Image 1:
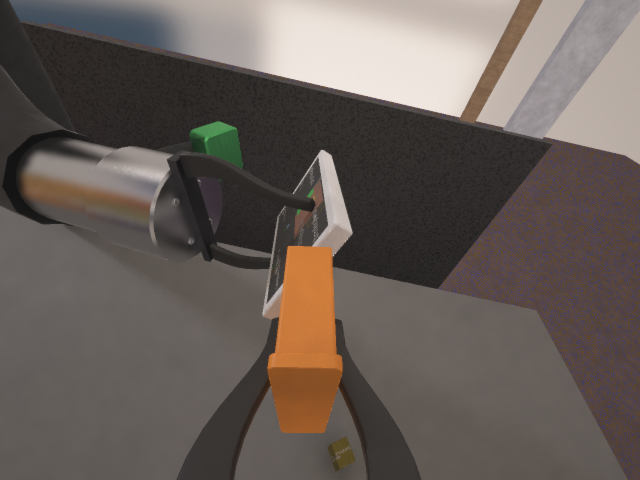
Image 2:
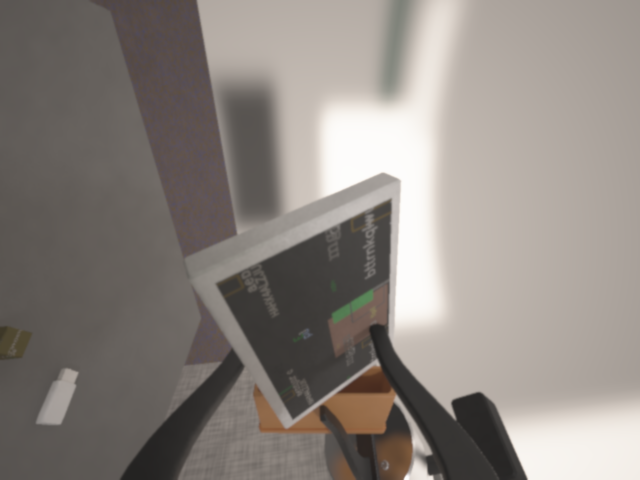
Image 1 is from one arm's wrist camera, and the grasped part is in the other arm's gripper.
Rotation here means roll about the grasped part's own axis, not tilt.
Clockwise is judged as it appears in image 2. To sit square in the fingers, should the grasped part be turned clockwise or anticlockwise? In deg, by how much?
clockwise, 31°
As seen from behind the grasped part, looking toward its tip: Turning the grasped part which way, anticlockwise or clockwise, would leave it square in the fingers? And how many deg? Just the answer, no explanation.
clockwise, 31°
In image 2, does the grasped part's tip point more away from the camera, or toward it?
away
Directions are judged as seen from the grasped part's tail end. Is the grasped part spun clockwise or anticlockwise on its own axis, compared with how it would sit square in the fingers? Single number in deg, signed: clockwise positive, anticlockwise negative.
-31
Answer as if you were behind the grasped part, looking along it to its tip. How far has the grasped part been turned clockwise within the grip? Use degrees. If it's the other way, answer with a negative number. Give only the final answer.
-31
